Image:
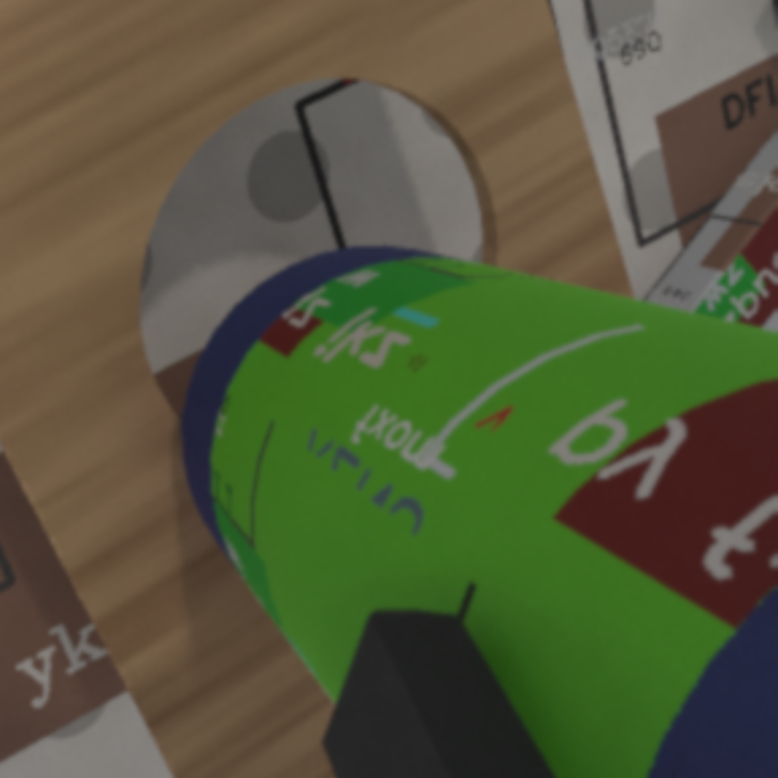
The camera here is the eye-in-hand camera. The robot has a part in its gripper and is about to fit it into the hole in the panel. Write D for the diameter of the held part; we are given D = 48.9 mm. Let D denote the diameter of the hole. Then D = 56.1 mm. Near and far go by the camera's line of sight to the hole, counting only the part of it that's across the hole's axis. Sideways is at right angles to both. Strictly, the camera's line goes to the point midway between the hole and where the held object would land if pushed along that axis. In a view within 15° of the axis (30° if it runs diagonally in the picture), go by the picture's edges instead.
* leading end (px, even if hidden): (361, 427)
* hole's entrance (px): (326, 281)
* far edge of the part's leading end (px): (510, 499)
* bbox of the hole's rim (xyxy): [139, 78, 497, 471]
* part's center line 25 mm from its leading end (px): (482, 506)
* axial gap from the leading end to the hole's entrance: 9.1 mm
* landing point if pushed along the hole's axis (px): (317, 400)
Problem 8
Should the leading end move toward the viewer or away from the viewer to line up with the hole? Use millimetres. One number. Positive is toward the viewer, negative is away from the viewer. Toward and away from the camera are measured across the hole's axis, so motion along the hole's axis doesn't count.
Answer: 7.8
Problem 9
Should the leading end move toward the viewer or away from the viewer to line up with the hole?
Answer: toward
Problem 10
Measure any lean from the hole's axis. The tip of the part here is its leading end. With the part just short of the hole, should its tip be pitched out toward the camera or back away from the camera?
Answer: Out toward the camera
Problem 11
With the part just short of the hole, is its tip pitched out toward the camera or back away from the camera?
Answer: Back away from the camera
